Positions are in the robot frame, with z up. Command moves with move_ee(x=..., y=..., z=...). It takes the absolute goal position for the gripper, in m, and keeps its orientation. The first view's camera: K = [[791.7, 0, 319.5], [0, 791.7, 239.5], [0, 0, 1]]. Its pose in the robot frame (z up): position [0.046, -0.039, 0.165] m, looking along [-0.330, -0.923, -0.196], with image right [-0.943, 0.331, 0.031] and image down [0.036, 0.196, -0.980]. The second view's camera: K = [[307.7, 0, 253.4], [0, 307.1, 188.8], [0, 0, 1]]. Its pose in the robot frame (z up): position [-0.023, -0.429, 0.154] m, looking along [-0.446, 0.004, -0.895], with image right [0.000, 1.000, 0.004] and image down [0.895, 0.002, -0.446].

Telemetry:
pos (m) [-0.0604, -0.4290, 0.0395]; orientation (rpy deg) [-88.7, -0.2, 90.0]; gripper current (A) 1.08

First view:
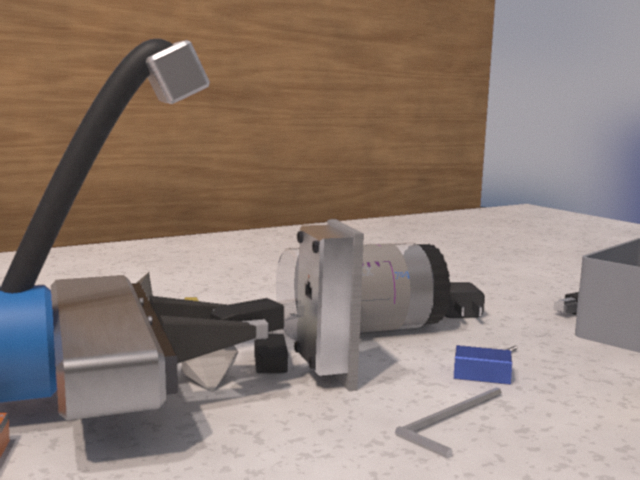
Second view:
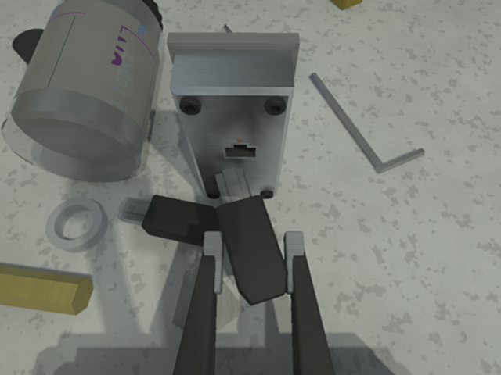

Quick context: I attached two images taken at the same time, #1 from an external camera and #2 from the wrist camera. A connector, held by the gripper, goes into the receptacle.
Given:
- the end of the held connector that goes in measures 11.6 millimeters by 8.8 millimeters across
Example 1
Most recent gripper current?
1.08 A
